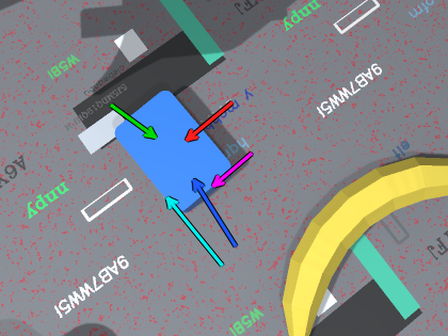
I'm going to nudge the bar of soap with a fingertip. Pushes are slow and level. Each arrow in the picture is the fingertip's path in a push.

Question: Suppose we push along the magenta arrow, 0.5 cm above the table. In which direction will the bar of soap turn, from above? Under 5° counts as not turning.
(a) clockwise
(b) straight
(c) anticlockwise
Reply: a
